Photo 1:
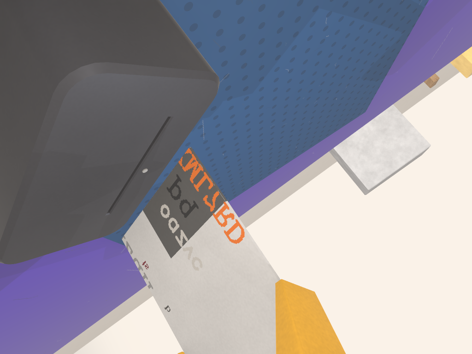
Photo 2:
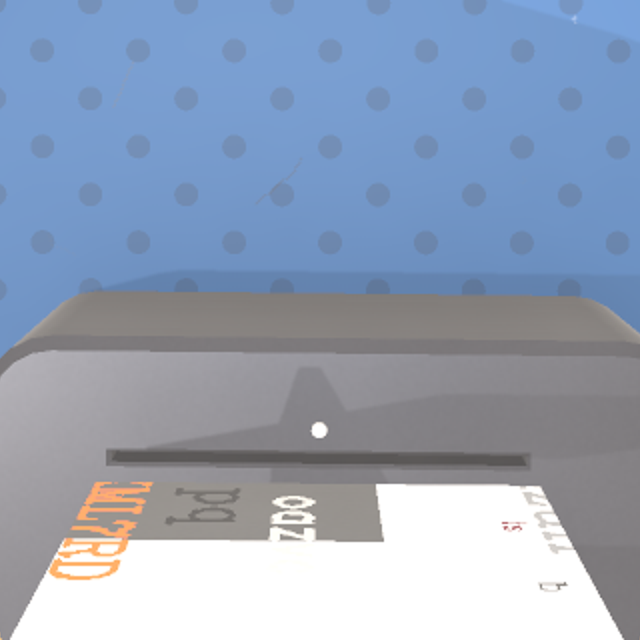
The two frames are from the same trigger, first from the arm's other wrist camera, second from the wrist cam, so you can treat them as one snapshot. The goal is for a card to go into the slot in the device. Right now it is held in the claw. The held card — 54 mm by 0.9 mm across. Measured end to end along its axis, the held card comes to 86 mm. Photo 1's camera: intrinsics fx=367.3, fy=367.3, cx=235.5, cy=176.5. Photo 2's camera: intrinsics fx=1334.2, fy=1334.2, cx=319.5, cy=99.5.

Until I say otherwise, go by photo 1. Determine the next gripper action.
It's lined up and straight, so slide it straight in.
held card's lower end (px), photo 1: (151, 198)
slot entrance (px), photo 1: (135, 171)
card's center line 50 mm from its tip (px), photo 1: (231, 330)
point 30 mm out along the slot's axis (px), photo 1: (178, 243)
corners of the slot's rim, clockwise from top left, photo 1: (167, 120), (170, 119), (110, 212), (107, 213)
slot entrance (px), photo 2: (318, 459)
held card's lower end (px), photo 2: (317, 486)
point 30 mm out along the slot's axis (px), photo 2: (318, 540)
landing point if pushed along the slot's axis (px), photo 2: (317, 459)
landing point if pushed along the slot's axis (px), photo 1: (135, 171)
